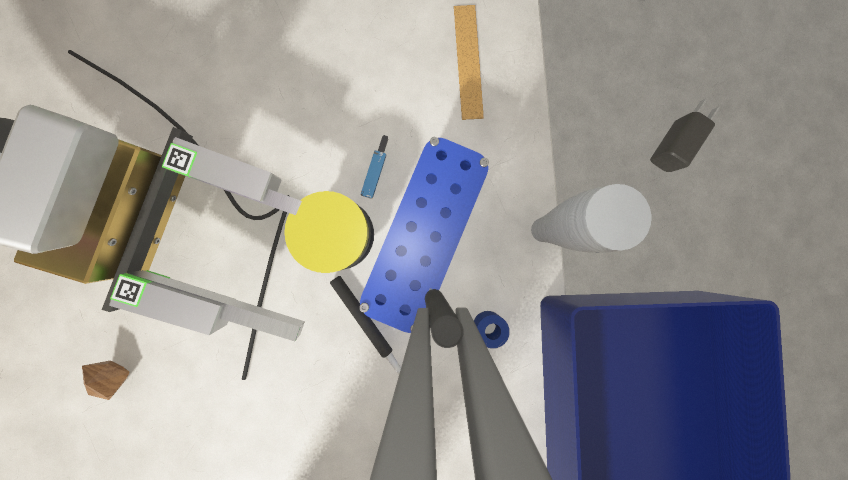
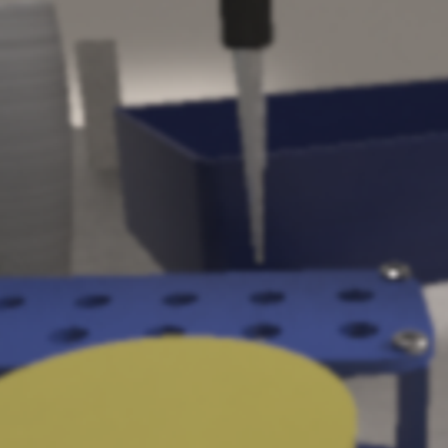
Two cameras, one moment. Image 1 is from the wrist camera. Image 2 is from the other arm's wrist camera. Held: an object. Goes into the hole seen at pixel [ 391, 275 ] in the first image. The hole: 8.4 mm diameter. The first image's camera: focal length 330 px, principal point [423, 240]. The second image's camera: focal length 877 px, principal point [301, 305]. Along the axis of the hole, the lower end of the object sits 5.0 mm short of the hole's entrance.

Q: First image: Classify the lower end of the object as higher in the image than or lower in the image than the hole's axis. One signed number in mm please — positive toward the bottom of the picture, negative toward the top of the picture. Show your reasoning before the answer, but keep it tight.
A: Tip at [430, 289], hole at [391, 275]
Gap along the axis ≈ 5.0 mm
Pushed straight in, it lands at [430, 288]
Its miss has a component of 13.0 px toward the bottom of the picture
Scale that way ≈ 1.37 px/mm
Offset = 13.0 / 1.37 = 9.5 mm
Answer: +9.5
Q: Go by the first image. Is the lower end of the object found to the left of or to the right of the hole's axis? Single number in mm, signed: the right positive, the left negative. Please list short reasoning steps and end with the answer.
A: Tip at [430, 289], hole at [391, 275]
Gap along the axis ≈ 5.0 mm
Pushed straight in, it lands at [430, 288]
Its miss has a component of 39.1 px to the right
Scale that way ≈ 1.36 px/mm
Offset = 39.1 / 1.36 = 28.8 mm
Answer: +28.8
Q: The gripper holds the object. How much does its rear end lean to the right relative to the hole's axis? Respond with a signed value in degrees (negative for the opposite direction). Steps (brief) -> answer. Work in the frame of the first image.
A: Tip at [430, 289]
50 mm back along its center line: [434, 299]
If it were straight, that would be at [433, 299]
The difference has a component of 0.7 px to the right
At about 1.76 px/mm, that's 0.7 / 1.76 = 0.4 mm
Its rear end leans asin(0.4 / 50) = 0° that way
Answer: 0
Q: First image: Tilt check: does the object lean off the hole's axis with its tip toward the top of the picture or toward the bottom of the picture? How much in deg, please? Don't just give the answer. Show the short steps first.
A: Tip at [430, 289]
50 mm back along its center line: [434, 299]
If it were straight, that would be at [433, 299]
The difference has a component of 0.1 px toward the bottom of the picture
At about 1.77 px/mm, that's 0.1 / 1.77 = 0.1 mm
Its rear end leans asin(0.1 / 50) = 0° that way
Answer: 0°
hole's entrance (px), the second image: [260, 331]
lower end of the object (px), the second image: [259, 261]
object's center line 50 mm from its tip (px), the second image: [247, 32]
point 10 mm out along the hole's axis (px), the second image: [258, 284]
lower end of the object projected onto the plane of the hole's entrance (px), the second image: [260, 281]
